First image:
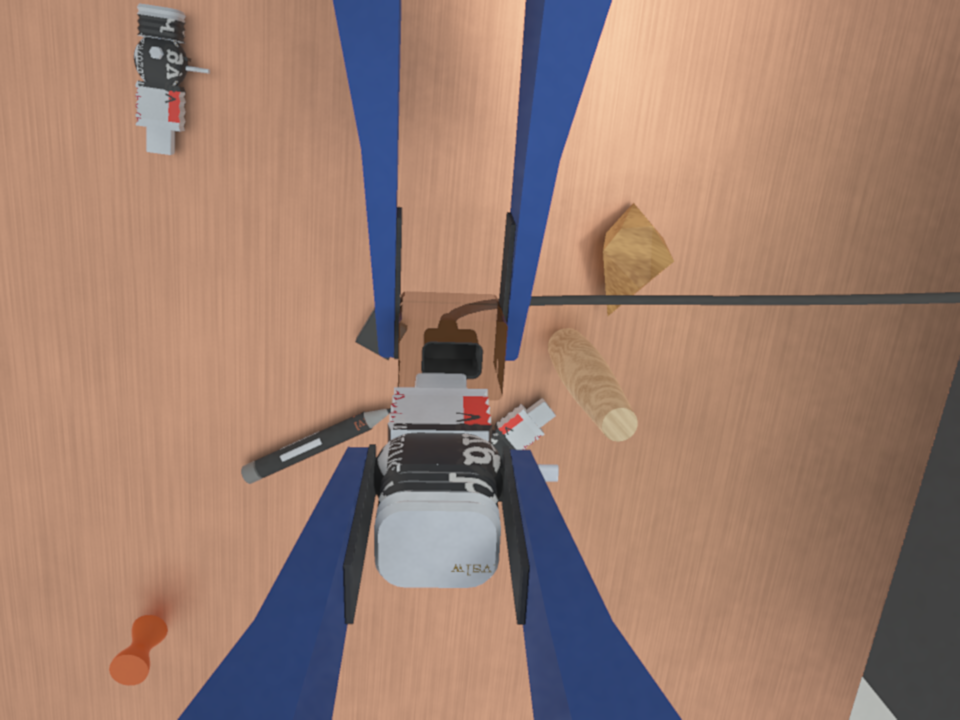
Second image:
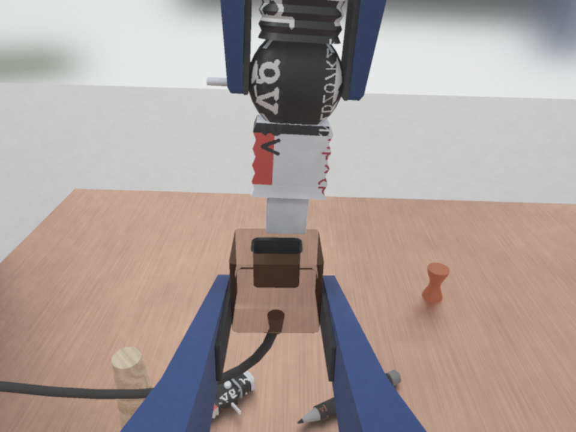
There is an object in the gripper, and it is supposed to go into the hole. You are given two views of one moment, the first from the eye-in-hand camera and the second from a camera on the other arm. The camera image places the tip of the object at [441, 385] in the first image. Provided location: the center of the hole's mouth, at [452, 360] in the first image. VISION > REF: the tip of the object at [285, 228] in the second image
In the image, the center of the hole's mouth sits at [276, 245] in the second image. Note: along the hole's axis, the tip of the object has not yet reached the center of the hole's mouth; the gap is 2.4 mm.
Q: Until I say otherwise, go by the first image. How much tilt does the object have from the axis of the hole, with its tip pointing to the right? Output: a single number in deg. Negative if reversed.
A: 2
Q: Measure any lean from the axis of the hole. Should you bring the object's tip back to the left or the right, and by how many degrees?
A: The left, 2°
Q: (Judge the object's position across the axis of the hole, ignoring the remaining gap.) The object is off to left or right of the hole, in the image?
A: Left
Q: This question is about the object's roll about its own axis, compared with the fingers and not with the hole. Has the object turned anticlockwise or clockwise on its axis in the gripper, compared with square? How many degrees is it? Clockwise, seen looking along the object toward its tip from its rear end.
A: 0°
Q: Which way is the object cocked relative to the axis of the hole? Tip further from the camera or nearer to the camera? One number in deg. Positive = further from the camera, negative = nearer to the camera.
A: 1
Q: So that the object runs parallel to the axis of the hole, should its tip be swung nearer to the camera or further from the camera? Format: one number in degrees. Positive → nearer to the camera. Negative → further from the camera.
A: 1
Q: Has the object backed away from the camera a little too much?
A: Yes
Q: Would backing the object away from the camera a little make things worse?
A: Yes
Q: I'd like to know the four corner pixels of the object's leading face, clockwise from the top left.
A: [417, 373], [464, 374], [464, 398], [417, 397]
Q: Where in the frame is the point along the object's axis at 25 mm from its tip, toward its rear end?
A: [439, 434]
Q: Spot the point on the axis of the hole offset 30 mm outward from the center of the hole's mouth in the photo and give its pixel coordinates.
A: [459, 417]
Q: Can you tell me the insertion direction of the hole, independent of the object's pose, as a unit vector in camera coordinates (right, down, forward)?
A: [-0.08, -0.36, 0.93]
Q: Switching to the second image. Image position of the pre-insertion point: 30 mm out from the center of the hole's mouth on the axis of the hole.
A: [278, 139]
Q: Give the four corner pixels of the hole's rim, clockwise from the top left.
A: [254, 238], [299, 238], [300, 253], [252, 252]
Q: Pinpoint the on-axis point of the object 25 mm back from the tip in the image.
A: [291, 143]
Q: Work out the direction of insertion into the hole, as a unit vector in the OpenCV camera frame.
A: [-0.02, 0.90, 0.44]
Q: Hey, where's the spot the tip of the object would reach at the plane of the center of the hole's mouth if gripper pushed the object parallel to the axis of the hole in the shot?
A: [285, 236]
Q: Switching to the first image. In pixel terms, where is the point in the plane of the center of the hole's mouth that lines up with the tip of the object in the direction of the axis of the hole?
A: [440, 381]
